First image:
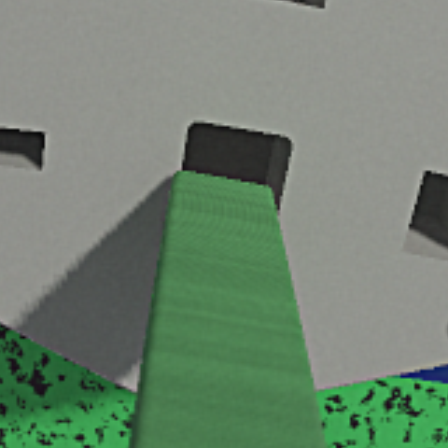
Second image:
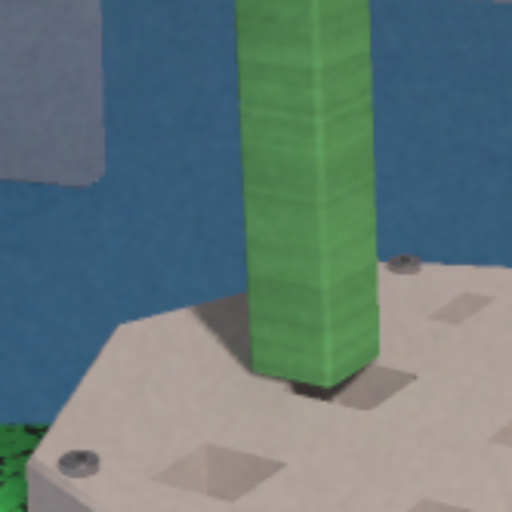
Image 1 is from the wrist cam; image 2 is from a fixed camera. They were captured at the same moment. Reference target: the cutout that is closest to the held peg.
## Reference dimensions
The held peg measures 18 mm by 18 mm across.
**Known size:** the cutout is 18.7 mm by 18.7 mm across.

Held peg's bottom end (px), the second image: [315, 361]
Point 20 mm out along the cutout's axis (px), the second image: [350, 278]
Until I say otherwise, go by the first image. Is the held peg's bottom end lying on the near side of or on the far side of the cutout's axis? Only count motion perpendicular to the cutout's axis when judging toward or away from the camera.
Far side
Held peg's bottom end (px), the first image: [214, 224]
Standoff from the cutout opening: 1.6 mm
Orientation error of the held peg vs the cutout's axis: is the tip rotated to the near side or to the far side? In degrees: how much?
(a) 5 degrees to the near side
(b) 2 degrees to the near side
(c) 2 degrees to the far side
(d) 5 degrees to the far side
b
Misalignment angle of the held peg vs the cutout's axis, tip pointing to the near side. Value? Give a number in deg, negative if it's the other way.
2
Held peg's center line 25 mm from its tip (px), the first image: [214, 287]
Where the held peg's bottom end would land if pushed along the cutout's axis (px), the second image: [315, 369]
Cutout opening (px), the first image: [232, 178]
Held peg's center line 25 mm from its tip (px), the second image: [310, 232]
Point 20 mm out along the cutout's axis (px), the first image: [235, 215]
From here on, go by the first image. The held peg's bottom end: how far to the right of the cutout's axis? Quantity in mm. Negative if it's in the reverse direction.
-3.5
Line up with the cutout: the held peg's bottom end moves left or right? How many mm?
3.5 mm right
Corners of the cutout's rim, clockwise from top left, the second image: [279, 390], [333, 355], [421, 375], [369, 412]
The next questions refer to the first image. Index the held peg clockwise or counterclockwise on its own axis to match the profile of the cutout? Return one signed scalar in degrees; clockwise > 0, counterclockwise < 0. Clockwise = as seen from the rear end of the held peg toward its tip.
-2
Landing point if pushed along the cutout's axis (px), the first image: [214, 221]
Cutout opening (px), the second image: [350, 382]
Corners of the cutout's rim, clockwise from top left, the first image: [189, 119], [294, 137], [273, 234], [173, 219]
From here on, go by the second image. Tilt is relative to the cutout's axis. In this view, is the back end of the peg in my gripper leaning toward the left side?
Yes
